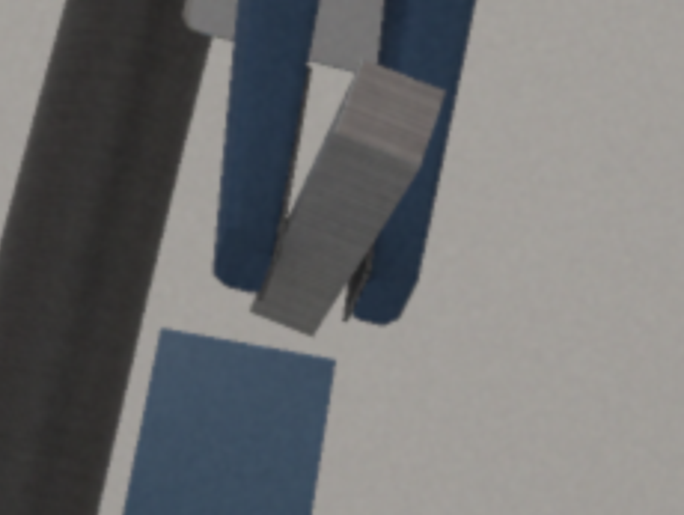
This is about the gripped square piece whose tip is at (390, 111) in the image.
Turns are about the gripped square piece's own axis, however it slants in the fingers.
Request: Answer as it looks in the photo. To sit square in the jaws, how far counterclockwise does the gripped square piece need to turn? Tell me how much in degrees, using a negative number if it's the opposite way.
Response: 8
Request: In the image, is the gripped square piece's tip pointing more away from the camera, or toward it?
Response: toward
